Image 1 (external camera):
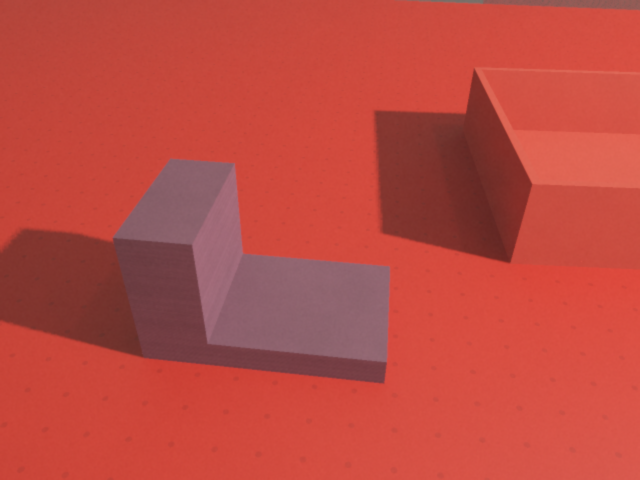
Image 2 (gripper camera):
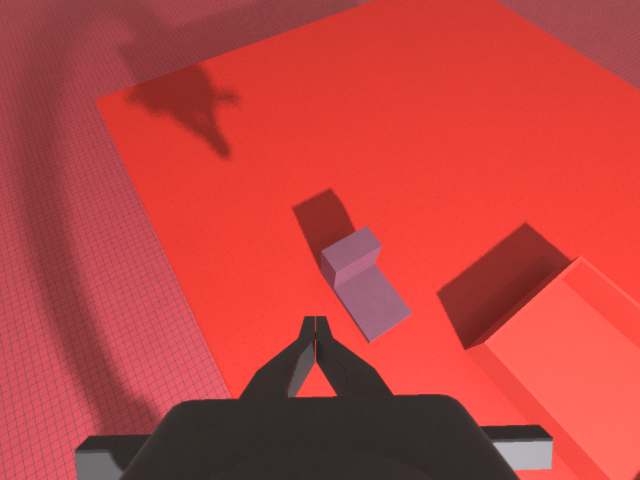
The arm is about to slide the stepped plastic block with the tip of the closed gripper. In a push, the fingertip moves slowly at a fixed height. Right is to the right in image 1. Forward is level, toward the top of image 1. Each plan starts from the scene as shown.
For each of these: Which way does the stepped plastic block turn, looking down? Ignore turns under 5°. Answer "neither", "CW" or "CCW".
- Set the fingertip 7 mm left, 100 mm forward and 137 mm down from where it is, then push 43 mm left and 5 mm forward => CCW
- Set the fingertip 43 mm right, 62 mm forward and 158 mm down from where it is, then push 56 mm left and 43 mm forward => CCW
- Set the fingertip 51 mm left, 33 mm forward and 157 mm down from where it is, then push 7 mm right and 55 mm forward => CW
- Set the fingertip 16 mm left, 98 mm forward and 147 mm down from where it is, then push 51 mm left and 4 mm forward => CCW
